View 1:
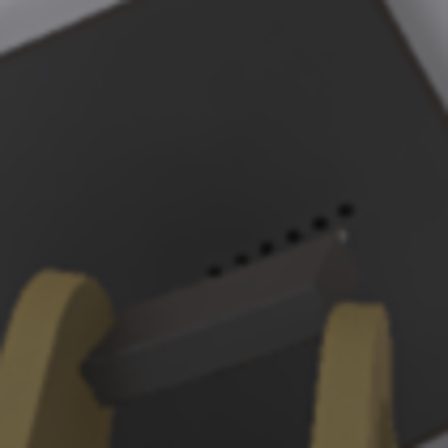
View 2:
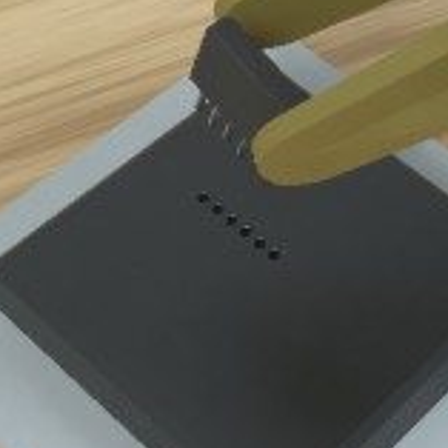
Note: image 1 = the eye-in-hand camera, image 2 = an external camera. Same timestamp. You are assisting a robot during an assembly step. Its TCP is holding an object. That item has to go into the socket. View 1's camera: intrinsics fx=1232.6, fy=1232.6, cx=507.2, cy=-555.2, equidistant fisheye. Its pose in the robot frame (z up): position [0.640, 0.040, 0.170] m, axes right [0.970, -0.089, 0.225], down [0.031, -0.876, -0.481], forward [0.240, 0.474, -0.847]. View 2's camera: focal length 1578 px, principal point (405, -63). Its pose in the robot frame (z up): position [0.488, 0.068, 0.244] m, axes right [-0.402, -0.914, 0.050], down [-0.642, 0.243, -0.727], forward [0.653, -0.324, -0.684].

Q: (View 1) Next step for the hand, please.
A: Tilt the object's tail end 12.5° right and 10.6° toward the top of the picture, pivoting on its leading end. Move the object 4 mm right and 1 mm toward the bottom of the picture. Then push it straight in.
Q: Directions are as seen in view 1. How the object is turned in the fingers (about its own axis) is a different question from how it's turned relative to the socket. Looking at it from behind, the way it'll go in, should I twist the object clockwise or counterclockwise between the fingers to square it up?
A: clockwise
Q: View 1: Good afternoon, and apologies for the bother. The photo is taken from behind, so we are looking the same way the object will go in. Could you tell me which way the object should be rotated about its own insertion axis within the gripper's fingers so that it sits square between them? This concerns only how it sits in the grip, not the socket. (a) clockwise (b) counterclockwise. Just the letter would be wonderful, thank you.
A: a
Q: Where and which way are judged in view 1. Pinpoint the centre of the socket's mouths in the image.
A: (281, 243)
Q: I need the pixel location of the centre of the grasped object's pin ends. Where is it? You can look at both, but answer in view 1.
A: (257, 265)
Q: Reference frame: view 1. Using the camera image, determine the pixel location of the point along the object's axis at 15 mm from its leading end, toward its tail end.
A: (224, 318)
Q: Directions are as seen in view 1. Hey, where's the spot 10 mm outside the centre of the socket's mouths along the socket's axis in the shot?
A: (286, 255)
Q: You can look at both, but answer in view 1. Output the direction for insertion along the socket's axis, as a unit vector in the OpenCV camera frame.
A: [-0.22, 0.48, 0.85]
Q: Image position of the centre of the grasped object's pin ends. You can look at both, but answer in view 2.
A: (233, 146)
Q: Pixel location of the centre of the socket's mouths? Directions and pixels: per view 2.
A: (238, 225)
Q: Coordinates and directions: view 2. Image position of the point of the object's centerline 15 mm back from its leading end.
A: (253, 98)
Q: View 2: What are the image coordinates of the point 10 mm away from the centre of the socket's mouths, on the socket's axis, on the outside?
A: (237, 190)
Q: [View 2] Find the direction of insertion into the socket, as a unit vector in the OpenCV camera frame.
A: [-0.05, 0.73, 0.68]
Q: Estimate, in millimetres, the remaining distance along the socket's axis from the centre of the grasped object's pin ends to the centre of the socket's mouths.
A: 26 mm
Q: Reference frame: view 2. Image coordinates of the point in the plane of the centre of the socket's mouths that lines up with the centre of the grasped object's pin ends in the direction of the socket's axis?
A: (237, 244)
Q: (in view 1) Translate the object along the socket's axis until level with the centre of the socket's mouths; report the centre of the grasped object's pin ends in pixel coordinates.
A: (249, 232)
